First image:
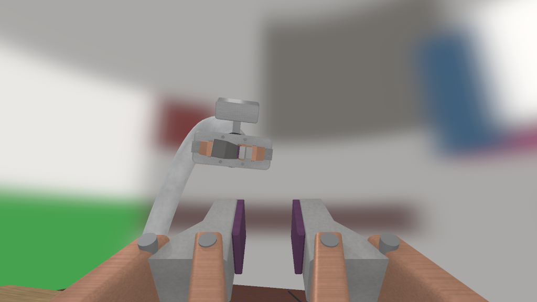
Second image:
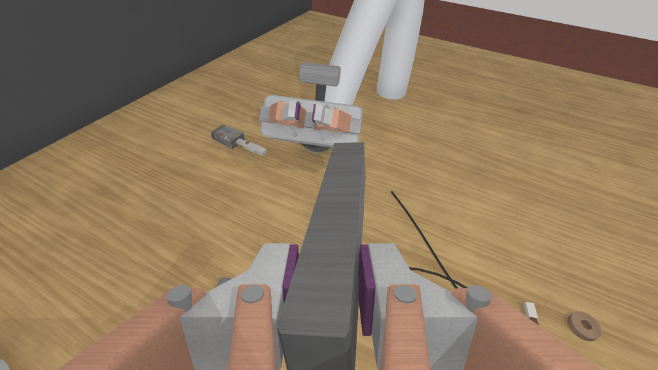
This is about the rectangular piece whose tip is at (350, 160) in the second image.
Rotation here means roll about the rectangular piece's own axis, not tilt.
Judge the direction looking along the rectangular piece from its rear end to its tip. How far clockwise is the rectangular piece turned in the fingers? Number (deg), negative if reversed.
-5
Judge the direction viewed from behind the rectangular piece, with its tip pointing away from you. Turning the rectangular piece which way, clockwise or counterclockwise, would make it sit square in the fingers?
clockwise
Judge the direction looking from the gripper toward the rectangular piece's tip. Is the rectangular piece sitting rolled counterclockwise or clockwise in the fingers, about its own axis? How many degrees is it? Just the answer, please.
counterclockwise, 5°
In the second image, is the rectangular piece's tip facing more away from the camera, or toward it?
away
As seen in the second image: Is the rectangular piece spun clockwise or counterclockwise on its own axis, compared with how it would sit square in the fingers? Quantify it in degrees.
counterclockwise, 5°
